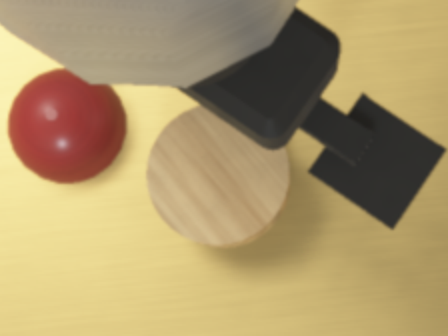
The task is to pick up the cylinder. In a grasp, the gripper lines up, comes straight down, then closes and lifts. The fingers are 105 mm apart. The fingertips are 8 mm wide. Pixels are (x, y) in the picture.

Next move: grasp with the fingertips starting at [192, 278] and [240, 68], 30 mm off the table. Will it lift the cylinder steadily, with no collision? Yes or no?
Yes
